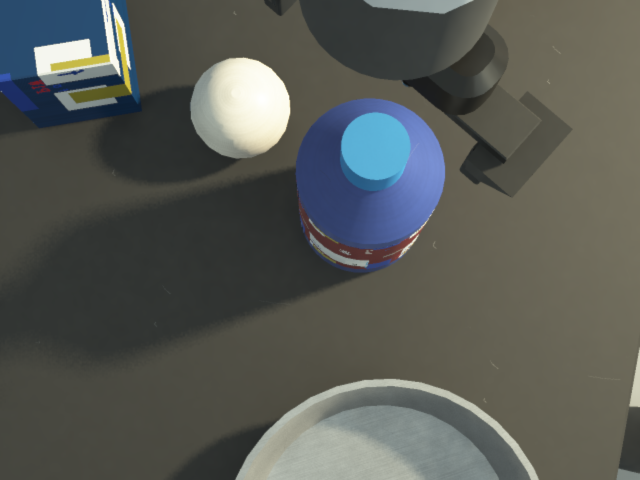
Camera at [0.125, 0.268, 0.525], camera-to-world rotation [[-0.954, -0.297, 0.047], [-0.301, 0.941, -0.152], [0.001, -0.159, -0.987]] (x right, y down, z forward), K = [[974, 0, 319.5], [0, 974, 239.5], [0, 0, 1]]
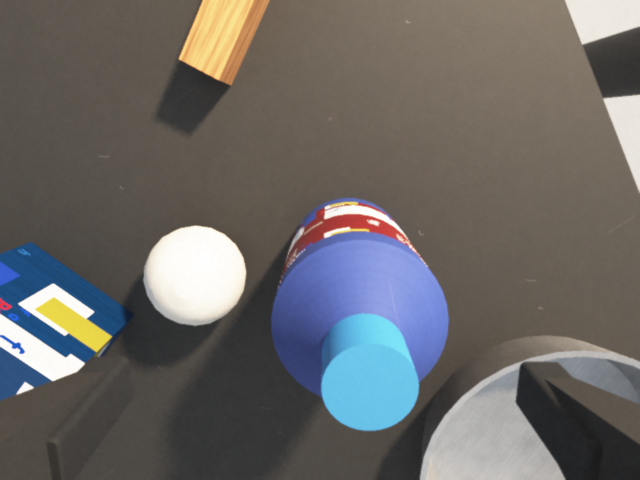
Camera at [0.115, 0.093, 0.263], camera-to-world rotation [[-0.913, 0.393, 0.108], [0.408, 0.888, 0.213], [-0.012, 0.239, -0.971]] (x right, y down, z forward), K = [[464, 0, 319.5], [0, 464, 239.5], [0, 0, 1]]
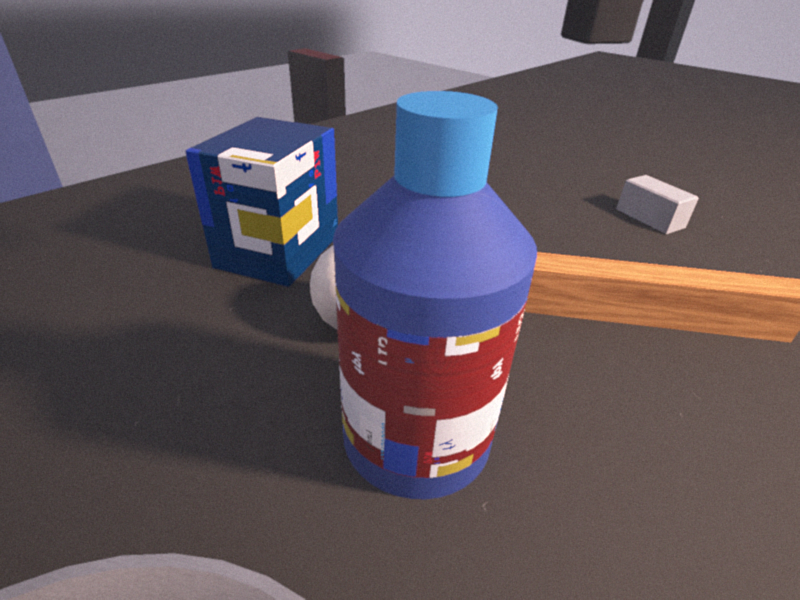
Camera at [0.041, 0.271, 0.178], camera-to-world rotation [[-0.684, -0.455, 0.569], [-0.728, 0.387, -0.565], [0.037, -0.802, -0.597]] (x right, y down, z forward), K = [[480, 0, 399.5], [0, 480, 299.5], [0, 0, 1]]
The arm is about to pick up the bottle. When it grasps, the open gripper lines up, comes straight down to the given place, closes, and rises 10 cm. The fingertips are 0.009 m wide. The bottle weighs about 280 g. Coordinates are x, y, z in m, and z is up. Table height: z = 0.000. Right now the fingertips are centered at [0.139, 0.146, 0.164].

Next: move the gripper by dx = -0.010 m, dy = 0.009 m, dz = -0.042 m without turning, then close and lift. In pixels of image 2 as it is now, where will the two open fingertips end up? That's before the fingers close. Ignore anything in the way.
[223, 322] and [502, 325]

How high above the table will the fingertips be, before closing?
0.122 m

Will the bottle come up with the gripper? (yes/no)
yes
